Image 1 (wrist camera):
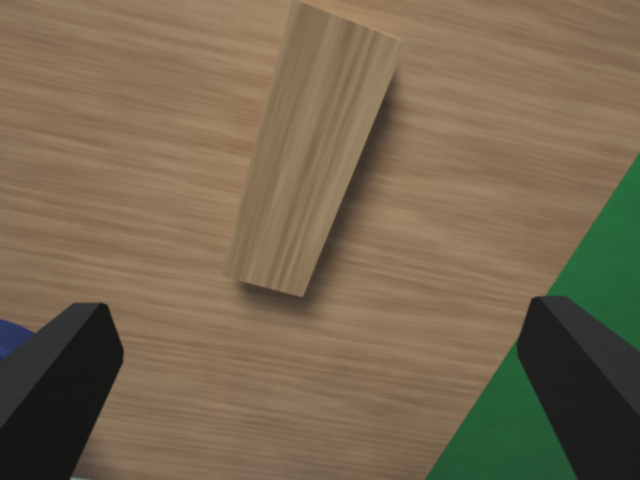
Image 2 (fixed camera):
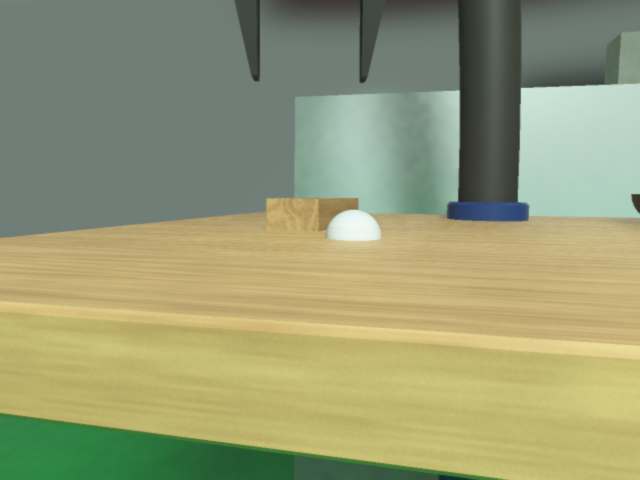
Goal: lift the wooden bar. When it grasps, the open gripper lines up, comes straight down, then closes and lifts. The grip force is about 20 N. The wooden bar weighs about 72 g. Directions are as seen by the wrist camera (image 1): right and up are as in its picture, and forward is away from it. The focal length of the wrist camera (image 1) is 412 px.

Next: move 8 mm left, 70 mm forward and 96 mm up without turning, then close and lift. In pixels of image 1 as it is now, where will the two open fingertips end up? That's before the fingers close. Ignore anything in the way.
(186, 32) and (409, 29)

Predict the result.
It's held firmly, and lifts cleanly.
